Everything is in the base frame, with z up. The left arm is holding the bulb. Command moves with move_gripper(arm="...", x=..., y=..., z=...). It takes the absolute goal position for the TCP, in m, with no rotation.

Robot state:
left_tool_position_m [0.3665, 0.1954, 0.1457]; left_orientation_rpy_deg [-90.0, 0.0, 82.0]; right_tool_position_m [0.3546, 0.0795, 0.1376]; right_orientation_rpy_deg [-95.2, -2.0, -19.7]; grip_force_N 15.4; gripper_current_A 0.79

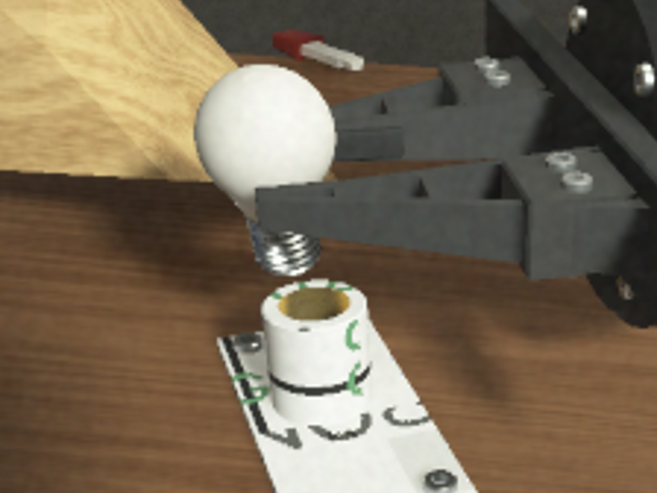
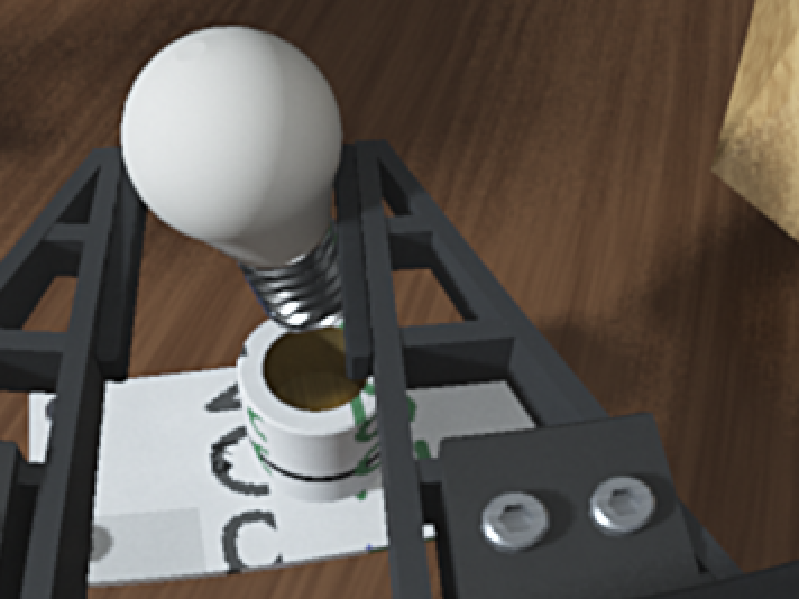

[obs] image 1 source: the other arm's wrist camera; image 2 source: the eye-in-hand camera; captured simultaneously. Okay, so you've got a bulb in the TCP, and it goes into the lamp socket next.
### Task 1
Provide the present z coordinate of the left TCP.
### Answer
0.1457
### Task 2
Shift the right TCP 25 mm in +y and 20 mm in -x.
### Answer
move_gripper(arm="right", x=0.3346, y=0.1045, z=0.1376)
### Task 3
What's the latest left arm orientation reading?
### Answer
[-90.0, 0.0, 82.0]
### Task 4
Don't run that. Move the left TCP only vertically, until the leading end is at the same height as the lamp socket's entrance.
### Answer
move_gripper(arm="left", x=0.3665, y=0.1954, z=0.1355)
